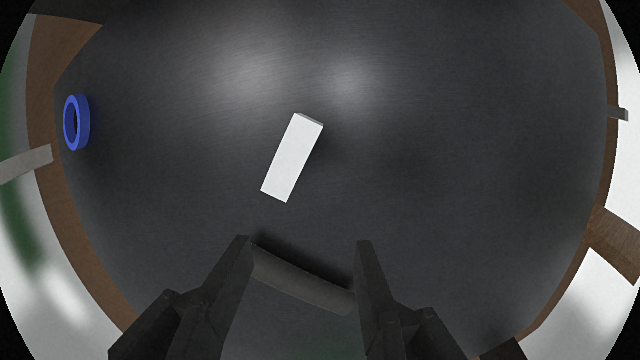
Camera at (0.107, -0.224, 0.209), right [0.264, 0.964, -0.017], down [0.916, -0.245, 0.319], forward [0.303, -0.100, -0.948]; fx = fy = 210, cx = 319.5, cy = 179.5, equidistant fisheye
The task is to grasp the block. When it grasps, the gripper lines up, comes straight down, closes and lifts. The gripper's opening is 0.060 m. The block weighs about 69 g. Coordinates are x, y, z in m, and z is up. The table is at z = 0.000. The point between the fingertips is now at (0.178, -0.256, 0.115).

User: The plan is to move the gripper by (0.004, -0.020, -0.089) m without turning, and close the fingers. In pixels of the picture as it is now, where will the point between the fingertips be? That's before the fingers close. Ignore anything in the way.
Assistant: (292, 204)

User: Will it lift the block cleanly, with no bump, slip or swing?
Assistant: No

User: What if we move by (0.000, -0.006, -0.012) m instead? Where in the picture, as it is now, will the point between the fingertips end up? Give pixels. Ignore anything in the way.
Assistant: (294, 245)

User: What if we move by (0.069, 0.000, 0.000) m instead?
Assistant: (330, 319)

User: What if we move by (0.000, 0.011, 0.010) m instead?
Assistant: (320, 264)

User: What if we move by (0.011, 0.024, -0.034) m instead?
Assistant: (343, 230)
